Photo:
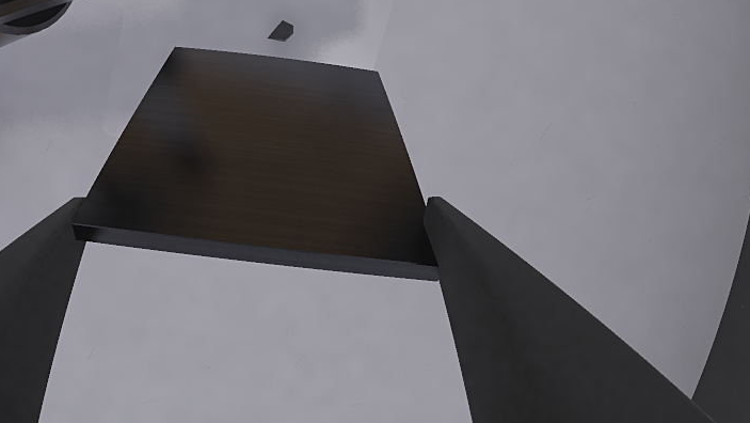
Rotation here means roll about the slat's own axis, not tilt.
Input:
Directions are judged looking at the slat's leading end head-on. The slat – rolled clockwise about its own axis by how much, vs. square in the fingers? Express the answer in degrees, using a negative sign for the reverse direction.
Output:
-6.3

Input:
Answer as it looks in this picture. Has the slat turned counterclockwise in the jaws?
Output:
no

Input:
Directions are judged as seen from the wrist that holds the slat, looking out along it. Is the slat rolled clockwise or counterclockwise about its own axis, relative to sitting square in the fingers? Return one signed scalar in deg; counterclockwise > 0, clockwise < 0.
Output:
-6.3

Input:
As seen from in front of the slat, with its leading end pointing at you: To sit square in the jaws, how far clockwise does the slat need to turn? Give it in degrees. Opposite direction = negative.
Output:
6.3

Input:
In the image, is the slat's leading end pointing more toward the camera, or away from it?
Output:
away
